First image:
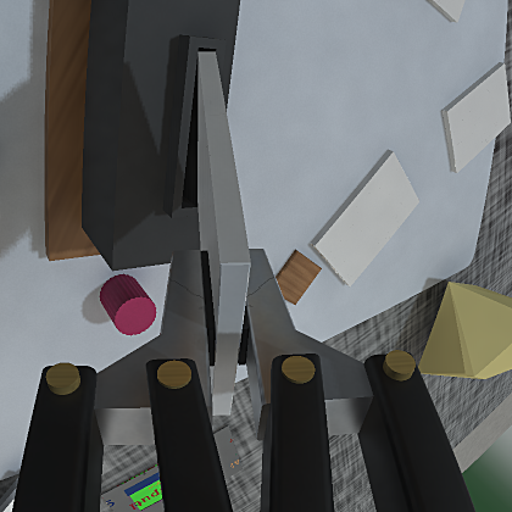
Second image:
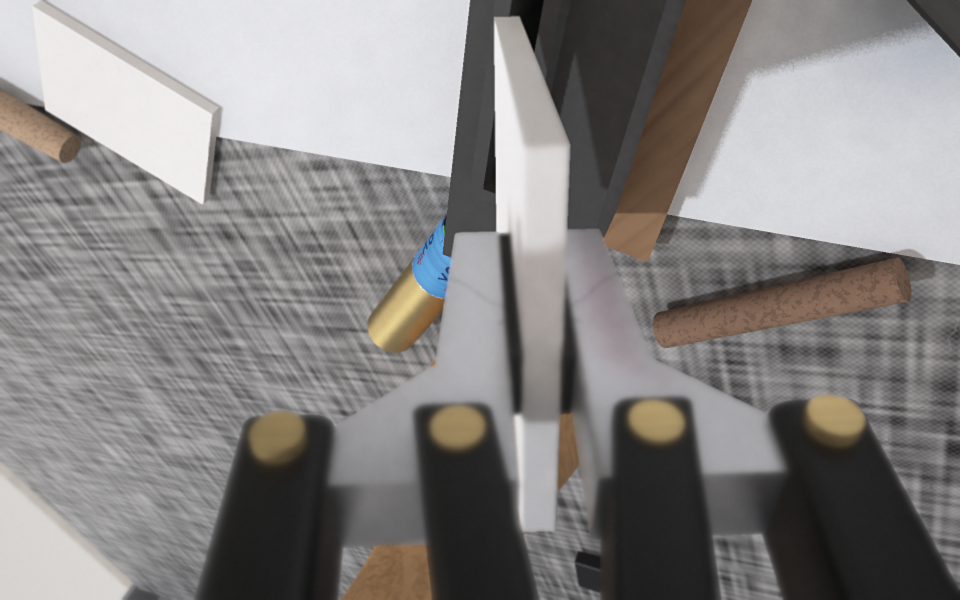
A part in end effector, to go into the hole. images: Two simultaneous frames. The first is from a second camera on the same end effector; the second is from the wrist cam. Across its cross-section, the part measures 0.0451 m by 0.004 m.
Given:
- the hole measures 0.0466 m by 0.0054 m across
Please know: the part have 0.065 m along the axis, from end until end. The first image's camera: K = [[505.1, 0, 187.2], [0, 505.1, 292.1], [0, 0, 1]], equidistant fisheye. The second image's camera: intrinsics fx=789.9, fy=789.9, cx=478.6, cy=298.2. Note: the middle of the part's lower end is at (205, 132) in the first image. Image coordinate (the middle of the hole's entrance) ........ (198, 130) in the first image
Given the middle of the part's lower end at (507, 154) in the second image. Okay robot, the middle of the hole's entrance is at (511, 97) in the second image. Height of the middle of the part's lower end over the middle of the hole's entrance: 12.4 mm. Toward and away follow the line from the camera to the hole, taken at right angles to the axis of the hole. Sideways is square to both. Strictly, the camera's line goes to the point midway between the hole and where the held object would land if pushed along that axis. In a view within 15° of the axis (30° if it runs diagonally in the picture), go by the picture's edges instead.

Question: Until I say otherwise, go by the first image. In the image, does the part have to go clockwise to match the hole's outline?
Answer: Yes.
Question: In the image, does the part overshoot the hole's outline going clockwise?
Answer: No.
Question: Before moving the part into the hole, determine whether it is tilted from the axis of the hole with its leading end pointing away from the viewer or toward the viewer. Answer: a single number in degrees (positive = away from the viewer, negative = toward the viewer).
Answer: +12
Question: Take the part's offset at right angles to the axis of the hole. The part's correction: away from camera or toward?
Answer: Away from the camera.
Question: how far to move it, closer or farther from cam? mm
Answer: farther, 5.1 mm
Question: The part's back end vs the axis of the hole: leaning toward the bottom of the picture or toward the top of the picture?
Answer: down
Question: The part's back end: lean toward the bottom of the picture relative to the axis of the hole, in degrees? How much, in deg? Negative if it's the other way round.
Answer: +28
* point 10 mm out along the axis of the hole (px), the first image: (215, 139)
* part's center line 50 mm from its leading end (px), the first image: (220, 284)
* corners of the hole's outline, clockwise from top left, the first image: (198, 47), (216, 49), (197, 207), (181, 208)
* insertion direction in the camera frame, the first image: [-0.44, -0.49, 0.75]
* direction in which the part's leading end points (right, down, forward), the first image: [-0.03, -0.78, 0.63]
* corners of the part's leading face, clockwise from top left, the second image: (494, 16), (519, 16), (518, 271), (496, 271)
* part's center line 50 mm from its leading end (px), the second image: (530, 292)
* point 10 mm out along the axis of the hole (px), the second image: (489, 127)
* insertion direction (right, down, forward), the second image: [0.39, -0.67, 0.63]
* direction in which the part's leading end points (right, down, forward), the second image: [-0.02, -0.48, 0.88]
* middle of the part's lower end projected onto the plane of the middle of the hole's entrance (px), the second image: (532, 116)
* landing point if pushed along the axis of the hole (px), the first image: (184, 122)
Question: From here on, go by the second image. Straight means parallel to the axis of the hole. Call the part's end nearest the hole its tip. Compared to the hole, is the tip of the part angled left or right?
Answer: Left.
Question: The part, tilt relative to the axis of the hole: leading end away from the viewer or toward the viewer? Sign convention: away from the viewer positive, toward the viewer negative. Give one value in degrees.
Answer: +28
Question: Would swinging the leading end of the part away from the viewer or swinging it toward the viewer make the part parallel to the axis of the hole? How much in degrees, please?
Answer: toward, 28 degrees
